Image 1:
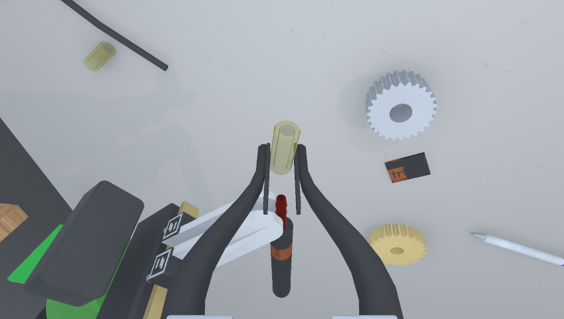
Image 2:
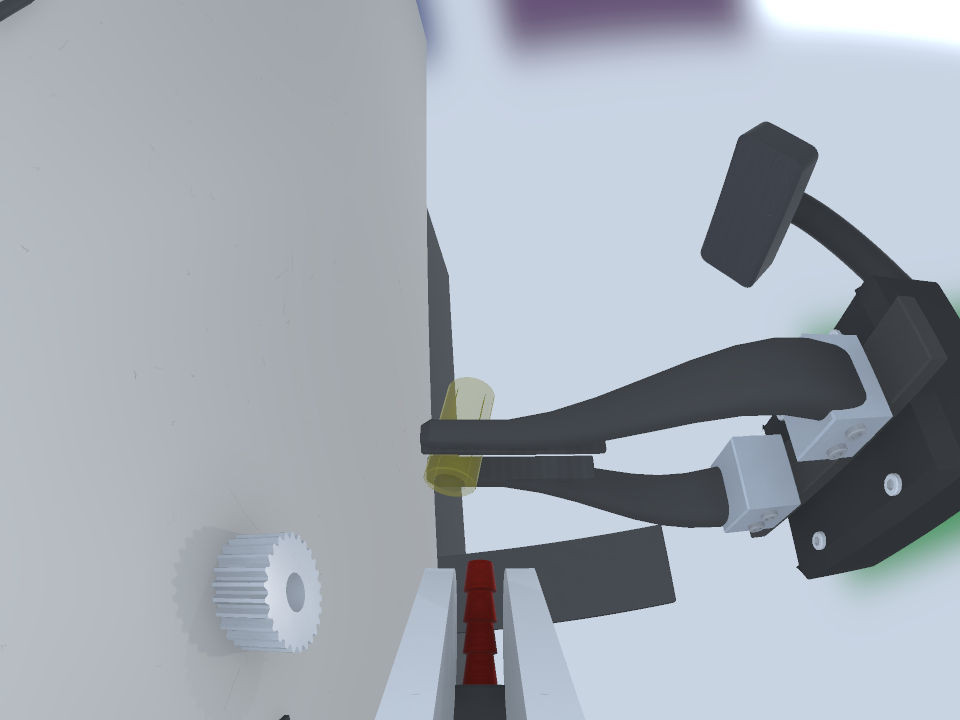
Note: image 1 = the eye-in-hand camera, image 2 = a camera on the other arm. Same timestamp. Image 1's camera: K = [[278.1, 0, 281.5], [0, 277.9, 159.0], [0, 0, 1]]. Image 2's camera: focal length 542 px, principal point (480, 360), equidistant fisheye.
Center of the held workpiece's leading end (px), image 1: (280, 165)
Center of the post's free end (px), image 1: (281, 198)
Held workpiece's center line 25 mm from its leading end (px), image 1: (287, 131)
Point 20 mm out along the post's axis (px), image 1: (281, 171)
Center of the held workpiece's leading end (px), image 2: (449, 483)
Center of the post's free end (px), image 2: (480, 563)
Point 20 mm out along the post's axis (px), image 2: (480, 474)
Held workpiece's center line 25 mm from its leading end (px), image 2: (470, 396)
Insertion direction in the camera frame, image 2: [0.00, 0.79, -0.61]
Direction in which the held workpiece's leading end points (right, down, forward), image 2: [-0.17, 0.70, -0.70]
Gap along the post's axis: 17.7 mm
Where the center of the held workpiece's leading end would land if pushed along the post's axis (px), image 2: (447, 562)
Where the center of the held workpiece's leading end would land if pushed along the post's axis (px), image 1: (280, 188)
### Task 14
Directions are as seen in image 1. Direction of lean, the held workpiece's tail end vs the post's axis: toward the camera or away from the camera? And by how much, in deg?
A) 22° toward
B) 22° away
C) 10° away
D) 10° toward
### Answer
D
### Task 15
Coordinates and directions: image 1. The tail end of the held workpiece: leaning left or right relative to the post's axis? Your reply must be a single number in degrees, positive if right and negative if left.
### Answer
7
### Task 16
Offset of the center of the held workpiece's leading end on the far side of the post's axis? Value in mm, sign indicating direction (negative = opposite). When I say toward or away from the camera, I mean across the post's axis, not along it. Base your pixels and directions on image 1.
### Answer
6.5
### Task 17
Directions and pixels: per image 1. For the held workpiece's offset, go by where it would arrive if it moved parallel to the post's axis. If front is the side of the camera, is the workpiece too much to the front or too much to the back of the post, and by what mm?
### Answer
Too much to the back, 6.5 mm.
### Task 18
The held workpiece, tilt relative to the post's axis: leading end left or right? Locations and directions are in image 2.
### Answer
Left
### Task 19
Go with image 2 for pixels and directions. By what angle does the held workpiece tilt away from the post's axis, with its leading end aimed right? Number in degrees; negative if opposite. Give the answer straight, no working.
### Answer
-10
